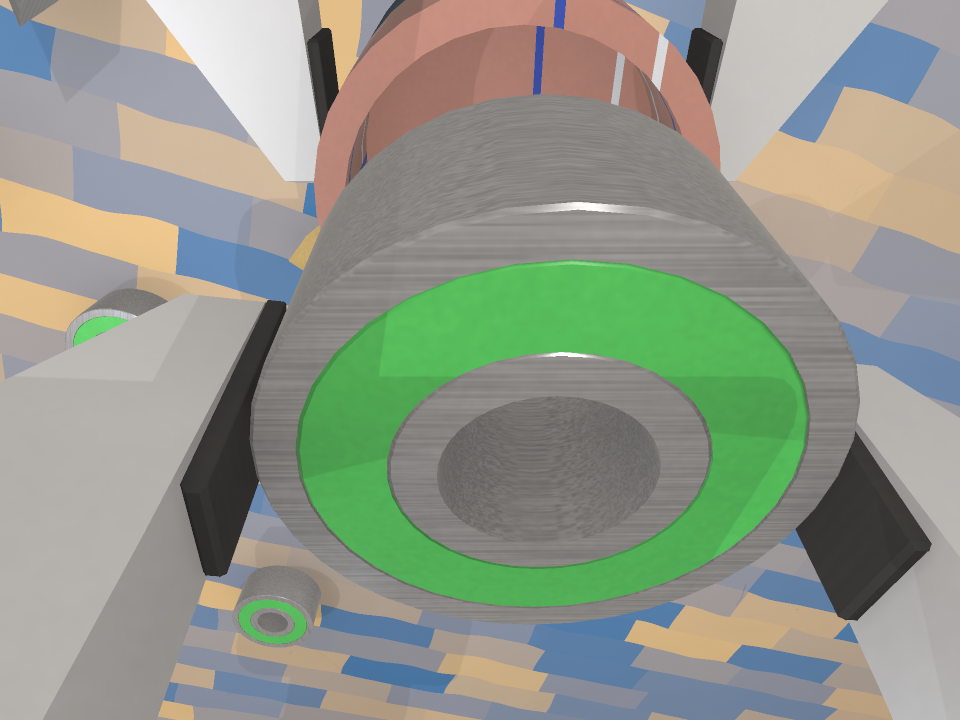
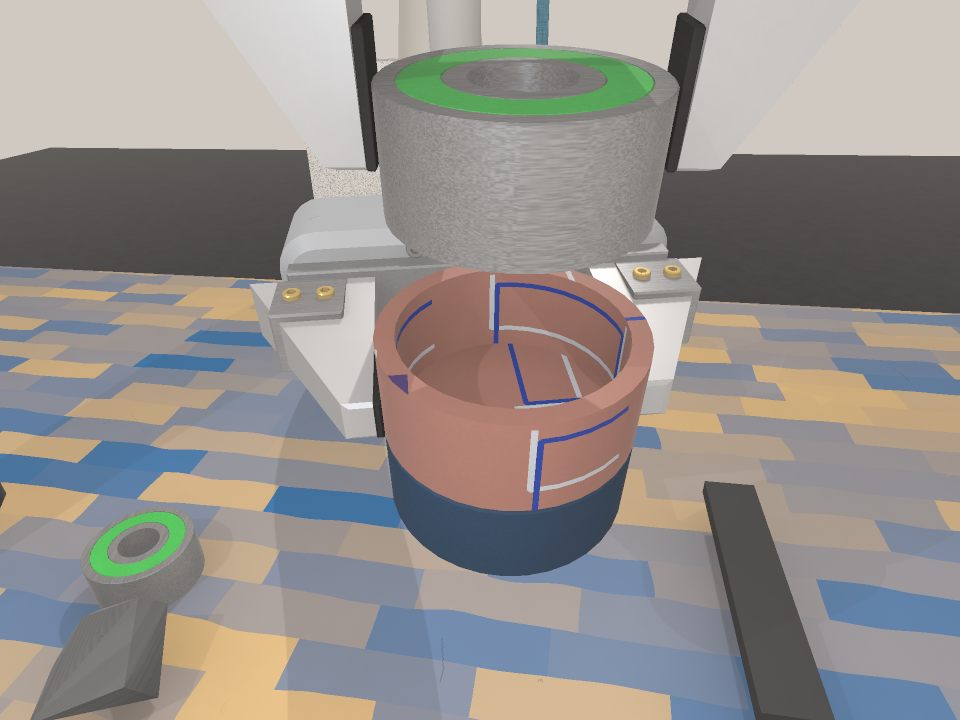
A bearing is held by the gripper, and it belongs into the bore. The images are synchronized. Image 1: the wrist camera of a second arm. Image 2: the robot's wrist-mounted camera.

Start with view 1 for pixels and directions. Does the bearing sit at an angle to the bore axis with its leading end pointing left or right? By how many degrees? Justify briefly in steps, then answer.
Leading end at (528, 323)
20 mm back along its center line: (547, 478)
If it were straight, that would be at (547, 478)
The difference has a component of 0.0 px left
At about 13.42 px/mm, that's 0.0 / 13.42 = 0.0 mm
Its rear end leans asin(0.0 / 20) = 0° that way
So: 0 degrees
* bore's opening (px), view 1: (515, 214)
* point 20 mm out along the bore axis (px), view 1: (525, 298)
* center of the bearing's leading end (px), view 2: (517, 206)
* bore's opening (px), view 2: (512, 328)
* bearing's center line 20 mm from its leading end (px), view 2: (523, 76)
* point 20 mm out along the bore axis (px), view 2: (516, 231)
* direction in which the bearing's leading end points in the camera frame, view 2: [0.00, 0.79, 0.62]
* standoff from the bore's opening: 24.5 mm
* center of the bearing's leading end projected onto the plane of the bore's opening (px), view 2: (512, 328)
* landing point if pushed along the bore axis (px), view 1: (515, 214)
